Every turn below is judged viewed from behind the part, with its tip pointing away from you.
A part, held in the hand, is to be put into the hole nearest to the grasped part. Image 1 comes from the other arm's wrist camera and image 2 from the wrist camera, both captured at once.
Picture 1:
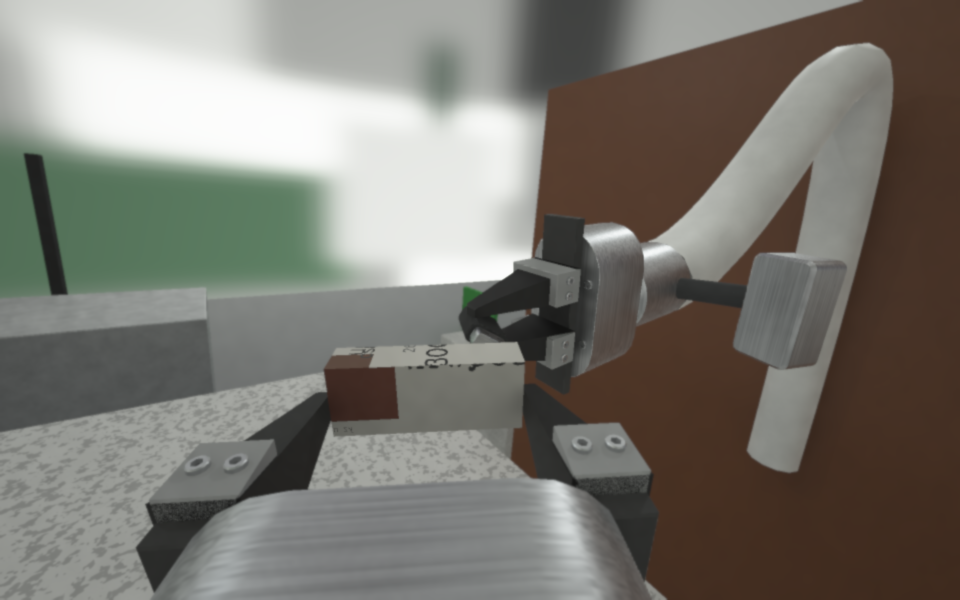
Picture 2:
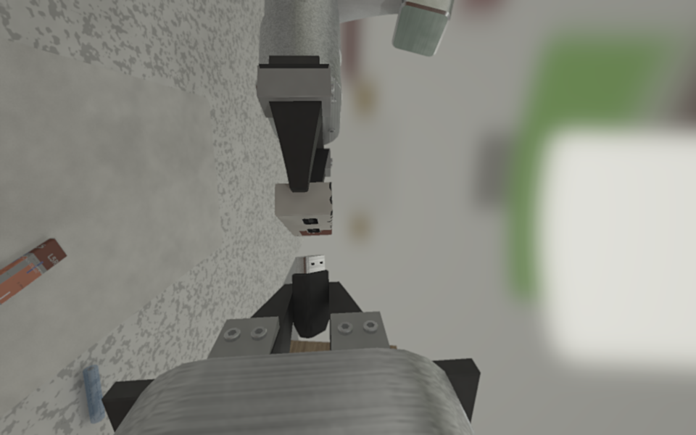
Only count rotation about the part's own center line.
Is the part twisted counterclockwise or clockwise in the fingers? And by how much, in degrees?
Counterclockwise, 32°

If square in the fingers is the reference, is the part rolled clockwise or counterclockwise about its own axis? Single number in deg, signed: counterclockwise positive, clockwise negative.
32
